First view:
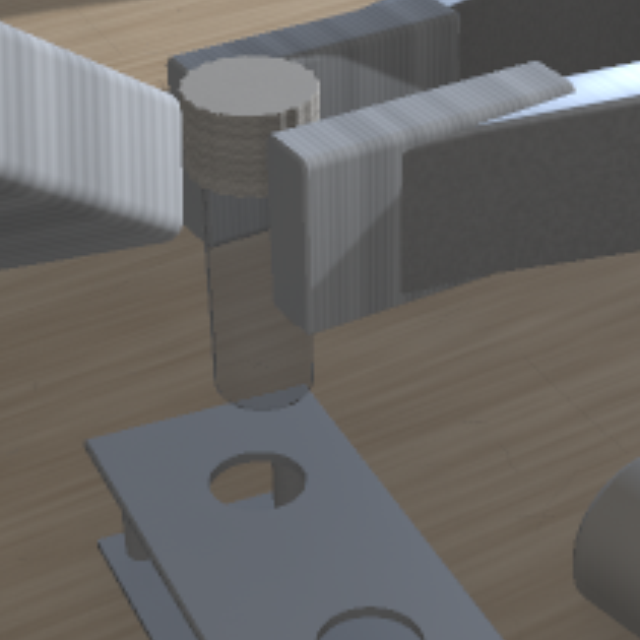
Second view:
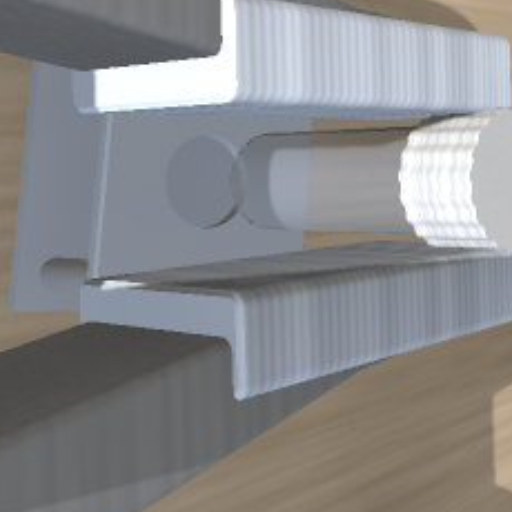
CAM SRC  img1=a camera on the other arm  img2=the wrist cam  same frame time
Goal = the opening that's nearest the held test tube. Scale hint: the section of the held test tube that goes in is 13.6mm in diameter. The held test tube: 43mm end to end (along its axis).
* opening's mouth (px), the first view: [257, 480]
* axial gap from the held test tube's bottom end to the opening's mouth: 16 mm
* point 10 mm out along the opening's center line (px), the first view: [254, 423]
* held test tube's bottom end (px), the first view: [264, 385]
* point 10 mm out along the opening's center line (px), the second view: [252, 181]
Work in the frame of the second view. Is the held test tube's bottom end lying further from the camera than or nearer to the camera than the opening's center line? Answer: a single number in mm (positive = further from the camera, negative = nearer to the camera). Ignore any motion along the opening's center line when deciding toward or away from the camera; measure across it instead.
-2
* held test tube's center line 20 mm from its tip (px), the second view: [371, 180]
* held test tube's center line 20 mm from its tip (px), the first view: [257, 256]
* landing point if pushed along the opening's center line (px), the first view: [268, 476]
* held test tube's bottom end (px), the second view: [267, 181]
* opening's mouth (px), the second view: [208, 181]
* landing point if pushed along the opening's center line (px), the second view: [197, 181]
